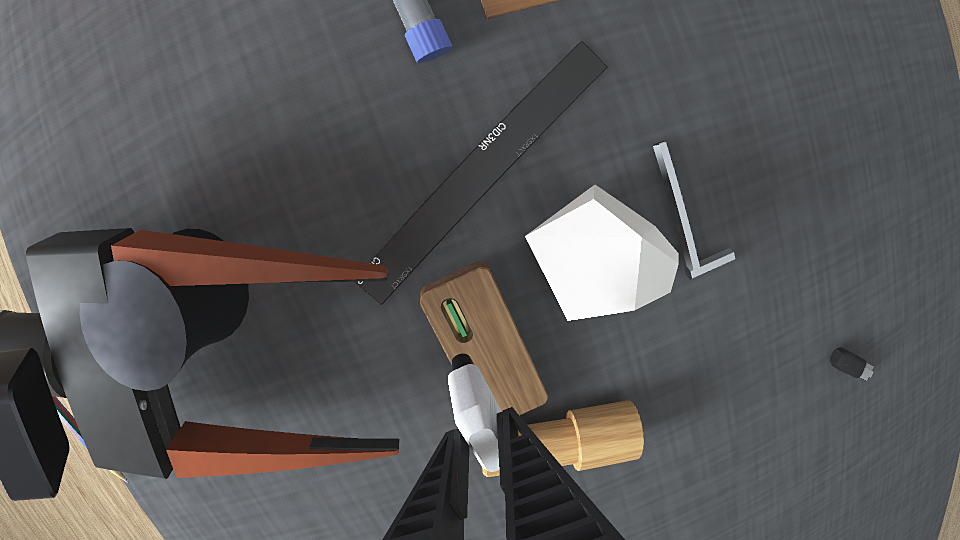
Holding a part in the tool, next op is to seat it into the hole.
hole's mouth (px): [457, 321]
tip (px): [470, 378]
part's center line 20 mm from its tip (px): [478, 408]
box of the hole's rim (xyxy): [442, 299, 471, 341]
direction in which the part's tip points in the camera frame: [-0.14, -0.30, 0.94]
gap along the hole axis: 64.7 mm
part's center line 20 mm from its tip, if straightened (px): [475, 404]
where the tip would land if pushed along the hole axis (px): [461, 323]

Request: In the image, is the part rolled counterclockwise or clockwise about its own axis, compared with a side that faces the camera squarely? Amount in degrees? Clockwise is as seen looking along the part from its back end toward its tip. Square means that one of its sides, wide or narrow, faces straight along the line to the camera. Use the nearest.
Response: 12 degrees counterclockwise

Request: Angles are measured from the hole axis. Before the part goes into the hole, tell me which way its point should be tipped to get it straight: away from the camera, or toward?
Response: Away

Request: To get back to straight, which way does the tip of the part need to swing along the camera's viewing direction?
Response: Away from the camera

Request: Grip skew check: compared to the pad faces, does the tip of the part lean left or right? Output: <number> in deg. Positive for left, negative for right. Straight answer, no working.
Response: 6

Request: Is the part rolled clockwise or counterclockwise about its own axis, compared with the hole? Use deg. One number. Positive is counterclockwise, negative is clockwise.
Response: 0

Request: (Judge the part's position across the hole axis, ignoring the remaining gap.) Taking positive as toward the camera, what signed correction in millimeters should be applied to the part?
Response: +1.4 mm
